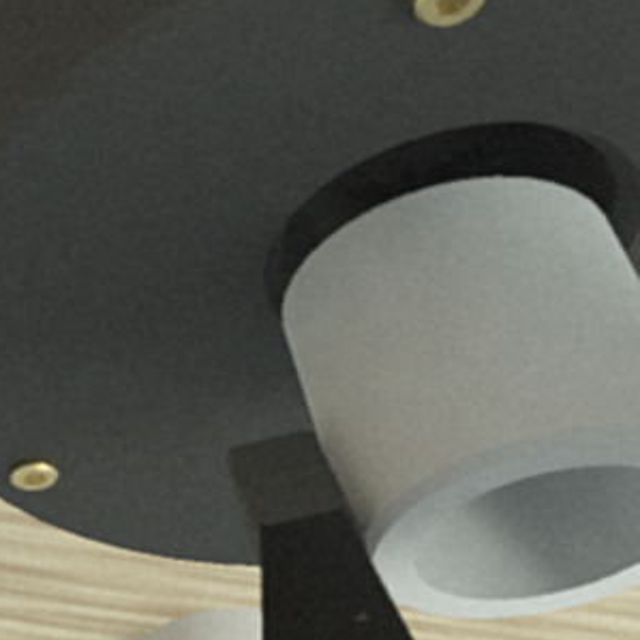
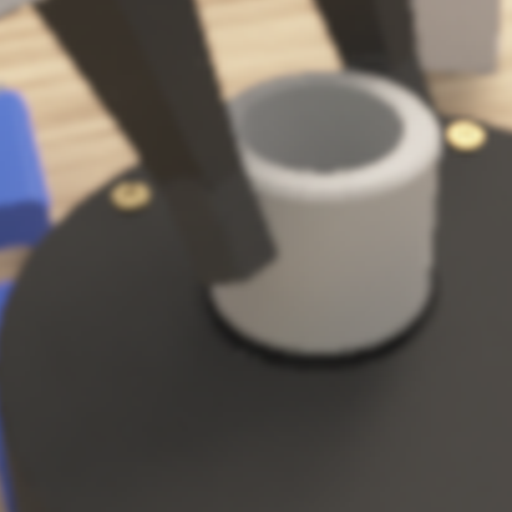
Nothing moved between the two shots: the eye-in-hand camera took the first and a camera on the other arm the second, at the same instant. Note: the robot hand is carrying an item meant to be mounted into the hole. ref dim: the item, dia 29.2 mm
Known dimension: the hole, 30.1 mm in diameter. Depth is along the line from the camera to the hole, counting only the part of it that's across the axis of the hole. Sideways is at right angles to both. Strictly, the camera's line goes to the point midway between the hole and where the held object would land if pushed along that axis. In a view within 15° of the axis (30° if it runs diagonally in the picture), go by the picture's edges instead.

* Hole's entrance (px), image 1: x=450, y=249
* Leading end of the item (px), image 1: x=444, y=287
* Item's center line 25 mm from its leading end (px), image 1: x=549, y=536
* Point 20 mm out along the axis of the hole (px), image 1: x=525, y=440
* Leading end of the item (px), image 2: x=320, y=280
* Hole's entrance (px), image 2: x=316, y=286
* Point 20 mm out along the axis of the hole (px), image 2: x=319, y=171
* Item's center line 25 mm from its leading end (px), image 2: x=322, y=127
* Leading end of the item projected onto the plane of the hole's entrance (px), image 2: x=319, y=296
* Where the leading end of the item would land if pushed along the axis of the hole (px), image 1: x=434, y=262

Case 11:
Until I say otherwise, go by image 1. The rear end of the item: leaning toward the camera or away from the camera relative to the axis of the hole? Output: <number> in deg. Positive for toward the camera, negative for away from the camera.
+1.0

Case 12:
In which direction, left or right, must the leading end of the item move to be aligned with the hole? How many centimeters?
Right, 0.2 cm

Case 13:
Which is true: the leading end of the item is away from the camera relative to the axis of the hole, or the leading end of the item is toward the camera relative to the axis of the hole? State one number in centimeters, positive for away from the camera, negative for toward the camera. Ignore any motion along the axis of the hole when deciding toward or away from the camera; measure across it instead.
+0.1

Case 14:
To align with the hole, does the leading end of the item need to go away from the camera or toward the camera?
Toward

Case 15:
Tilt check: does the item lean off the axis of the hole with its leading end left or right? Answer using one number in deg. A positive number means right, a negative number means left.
-1.6

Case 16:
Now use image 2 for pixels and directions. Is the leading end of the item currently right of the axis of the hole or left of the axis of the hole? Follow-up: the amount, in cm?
0.0 cm
